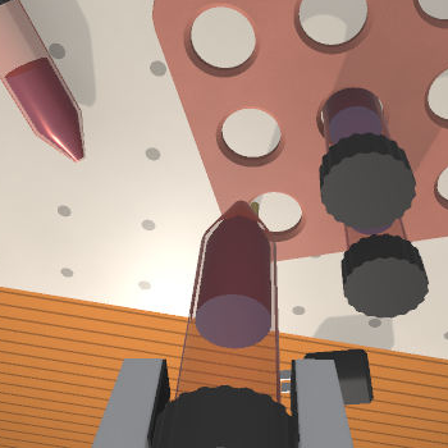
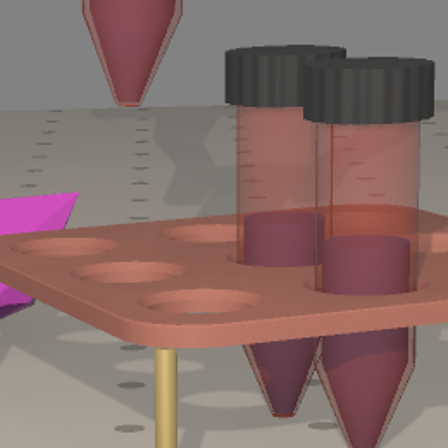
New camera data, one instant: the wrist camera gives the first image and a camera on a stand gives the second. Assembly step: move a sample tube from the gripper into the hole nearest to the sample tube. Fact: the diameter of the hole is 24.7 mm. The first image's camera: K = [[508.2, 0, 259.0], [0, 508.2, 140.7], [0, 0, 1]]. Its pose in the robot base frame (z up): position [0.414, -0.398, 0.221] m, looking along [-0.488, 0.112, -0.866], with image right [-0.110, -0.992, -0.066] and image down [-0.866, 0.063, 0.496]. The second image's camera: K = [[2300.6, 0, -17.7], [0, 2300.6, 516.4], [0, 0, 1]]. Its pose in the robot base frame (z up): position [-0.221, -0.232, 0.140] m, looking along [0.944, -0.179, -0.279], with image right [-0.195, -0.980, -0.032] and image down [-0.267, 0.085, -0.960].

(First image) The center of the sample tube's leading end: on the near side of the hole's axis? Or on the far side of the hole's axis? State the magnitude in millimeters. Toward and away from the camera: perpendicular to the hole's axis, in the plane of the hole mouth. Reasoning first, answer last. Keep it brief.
The first image: leading end at [241, 207], hole at [250, 137]
The second image: leading end at [128, 105], hole at [128, 271]
Let g be the gap along the axis, d the offset away from the first image's camera, and s the offset to the right in the first image
s ≈ 0.7 mm
In the first image it looks 24.3 mm out along the axis: 0.5 g + 0.87 d = 24.3
In the second image it looks 39.0 mm out along the axis: 0.98 g - 0.18 d = 39.0
Solving: g = 40.6 mm, d = 4.6 mm
So: Far side, 4.6 mm
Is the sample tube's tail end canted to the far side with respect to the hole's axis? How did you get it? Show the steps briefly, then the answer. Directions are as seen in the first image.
If it were straight, the sample tube would be seen about 38° from end-on
It's seen about 36° from end-on
Its tail end leans 38 - 36 = 2° to the near side, so its leading end points to the far side
So: No
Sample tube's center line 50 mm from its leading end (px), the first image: [233, 321]
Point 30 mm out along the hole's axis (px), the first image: [243, 178]
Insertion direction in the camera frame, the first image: [0.07, -0.50, 0.87]
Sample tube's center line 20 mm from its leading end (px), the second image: [131, 18]
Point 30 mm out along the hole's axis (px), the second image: [126, 147]
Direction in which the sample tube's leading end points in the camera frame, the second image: [-0.02, 0.97, 0.26]
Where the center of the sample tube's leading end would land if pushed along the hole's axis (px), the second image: [131, 275]
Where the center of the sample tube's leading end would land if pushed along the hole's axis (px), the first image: [250, 147]
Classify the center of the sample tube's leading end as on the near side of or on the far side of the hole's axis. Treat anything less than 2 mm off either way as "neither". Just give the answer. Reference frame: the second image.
Near side
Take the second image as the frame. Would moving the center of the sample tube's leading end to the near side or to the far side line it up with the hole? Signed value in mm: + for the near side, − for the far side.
-4.8
